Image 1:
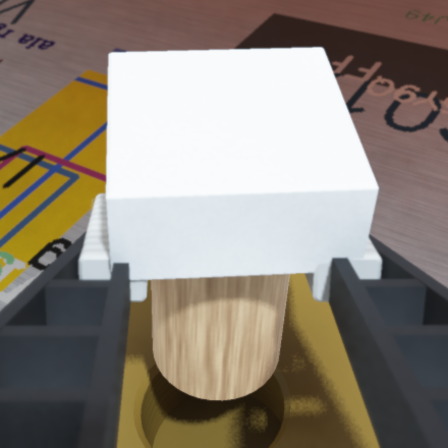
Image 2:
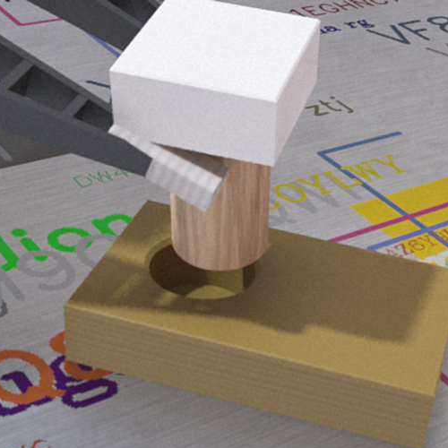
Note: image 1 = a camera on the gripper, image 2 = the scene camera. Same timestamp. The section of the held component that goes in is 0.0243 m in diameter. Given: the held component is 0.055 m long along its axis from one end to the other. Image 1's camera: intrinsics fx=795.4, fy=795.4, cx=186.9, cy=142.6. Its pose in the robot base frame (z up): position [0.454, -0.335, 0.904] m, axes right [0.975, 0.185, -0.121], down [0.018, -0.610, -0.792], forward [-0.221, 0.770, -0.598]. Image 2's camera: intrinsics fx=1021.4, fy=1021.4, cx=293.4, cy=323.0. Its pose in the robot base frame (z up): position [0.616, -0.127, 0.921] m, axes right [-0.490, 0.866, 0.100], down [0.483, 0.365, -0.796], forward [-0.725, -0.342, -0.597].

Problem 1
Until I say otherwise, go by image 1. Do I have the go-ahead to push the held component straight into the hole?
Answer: Not yet. Tilt the held component's top 8 degrees left, pivoting on its lower end. Move the held component 2.7 mm left and 4.9 mm toward the camera. Then guide it straight in.
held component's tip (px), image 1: (216, 345)
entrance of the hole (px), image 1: (211, 402)
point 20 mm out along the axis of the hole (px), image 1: (199, 336)
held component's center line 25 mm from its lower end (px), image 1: (221, 253)
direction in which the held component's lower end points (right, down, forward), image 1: [-0.01, 0.79, 0.61]
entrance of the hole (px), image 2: (203, 264)
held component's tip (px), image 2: (220, 239)
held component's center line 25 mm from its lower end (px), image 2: (220, 157)
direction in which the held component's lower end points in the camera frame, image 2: [-0.05, 0.72, 0.69]
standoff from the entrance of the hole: 10.7 mm
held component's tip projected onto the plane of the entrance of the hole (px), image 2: (217, 273)
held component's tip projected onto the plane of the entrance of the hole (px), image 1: (221, 379)
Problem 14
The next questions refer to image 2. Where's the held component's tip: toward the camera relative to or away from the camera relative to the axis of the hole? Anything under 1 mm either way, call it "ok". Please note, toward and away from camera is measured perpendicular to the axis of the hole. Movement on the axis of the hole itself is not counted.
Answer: toward
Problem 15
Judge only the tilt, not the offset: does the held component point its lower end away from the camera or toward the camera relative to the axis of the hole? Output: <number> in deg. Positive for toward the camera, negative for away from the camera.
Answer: -7
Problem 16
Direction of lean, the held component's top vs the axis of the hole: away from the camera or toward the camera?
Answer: toward
